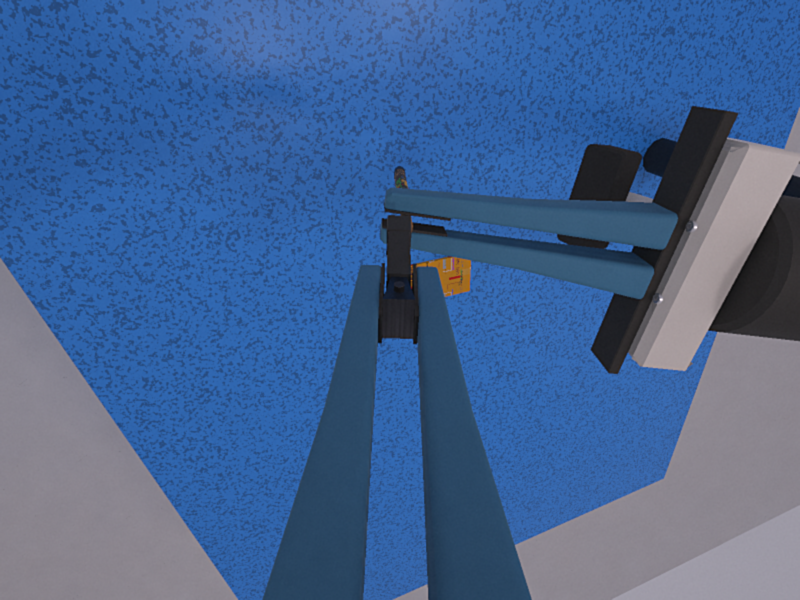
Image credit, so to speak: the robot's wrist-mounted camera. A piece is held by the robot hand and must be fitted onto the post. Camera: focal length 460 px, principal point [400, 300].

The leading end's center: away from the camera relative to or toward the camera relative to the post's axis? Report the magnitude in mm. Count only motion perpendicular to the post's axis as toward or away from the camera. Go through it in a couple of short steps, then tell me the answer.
Leading end at [398, 228], post at [407, 229]
Gap along the axis ≈ 3.2 mm
Pushed straight on, it lands at [398, 225]
Its miss has a component of 4.9 px toward the camera
Scale that way ≈ 2.44 px/mm
Offset = 4.9 / 2.44 = 2.0 mm
Answer: toward, 2.0 mm
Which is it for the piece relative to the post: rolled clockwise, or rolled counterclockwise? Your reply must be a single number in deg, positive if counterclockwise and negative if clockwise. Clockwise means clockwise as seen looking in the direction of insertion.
7
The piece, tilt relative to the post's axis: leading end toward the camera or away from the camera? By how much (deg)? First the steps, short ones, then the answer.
If it were straight, the piece would be seen about 19° from end-on
It's seen about 27° from end-on
Its rear end leans 27 - 19 = 8° away from the camera, so its leading end points toward the camera
Answer: toward, 8 degrees
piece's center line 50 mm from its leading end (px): [398, 304]
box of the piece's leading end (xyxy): [386, 214, 411, 241]
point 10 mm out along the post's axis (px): [409, 237]
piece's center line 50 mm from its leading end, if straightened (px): [404, 283]
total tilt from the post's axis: 8 degrees
